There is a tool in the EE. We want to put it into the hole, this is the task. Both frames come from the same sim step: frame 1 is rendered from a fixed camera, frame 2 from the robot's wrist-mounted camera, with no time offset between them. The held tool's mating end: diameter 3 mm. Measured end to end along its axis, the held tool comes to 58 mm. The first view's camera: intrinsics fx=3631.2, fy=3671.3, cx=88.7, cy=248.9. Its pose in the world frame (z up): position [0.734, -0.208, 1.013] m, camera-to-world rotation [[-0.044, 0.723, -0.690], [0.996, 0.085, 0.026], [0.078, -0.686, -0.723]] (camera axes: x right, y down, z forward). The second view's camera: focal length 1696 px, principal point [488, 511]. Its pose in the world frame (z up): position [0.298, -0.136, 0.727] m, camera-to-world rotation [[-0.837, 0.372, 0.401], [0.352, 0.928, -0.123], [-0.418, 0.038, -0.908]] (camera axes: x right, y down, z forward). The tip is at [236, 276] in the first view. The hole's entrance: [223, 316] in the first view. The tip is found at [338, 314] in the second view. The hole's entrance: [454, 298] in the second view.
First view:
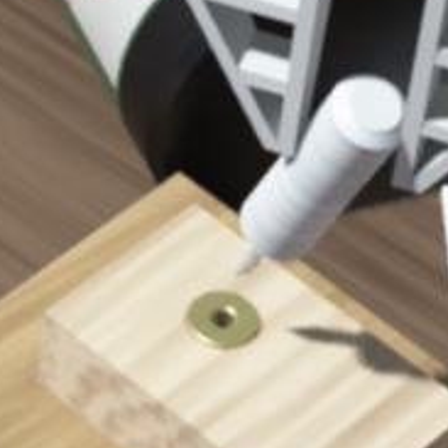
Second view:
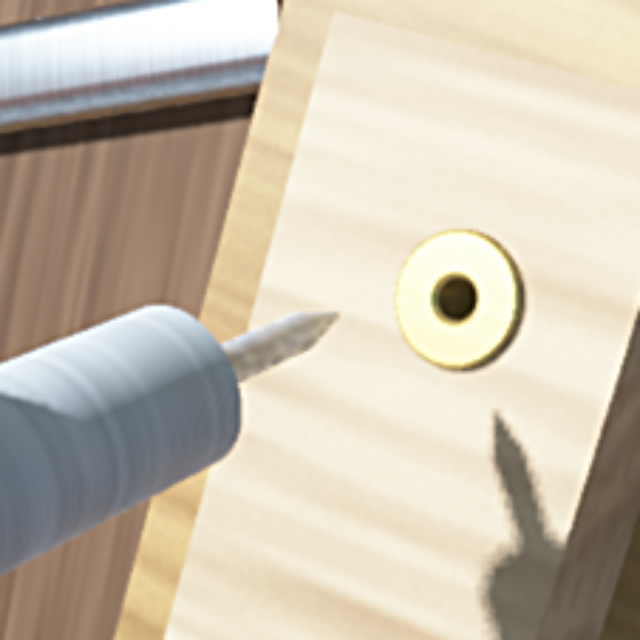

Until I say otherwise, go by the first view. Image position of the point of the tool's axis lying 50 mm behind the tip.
[355, 129]
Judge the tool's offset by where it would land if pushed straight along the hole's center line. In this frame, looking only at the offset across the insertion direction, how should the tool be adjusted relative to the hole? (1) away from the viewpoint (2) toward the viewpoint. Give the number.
1
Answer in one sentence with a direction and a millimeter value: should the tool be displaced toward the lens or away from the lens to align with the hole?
It should be displaced 3.9 mm away from the lens.
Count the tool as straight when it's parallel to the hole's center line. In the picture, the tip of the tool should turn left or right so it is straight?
right
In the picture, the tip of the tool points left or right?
left
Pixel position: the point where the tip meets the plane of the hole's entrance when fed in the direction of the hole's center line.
[226, 336]
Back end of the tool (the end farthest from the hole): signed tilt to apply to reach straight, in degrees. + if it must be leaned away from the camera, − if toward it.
15°
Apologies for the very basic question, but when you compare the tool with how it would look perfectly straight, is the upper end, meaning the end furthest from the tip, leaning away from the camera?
No
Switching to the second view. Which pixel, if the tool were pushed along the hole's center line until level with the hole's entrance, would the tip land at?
[417, 325]
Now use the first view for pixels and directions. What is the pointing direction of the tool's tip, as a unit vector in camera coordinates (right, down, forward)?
[-0.30, 0.41, 0.86]
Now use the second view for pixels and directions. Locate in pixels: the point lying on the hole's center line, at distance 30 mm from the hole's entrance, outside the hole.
[260, 265]
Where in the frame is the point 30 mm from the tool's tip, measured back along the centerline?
[52, 444]
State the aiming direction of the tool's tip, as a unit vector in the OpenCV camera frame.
[0.54, -0.36, 0.76]
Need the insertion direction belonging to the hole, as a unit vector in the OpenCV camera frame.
[0.42, -0.04, 0.91]
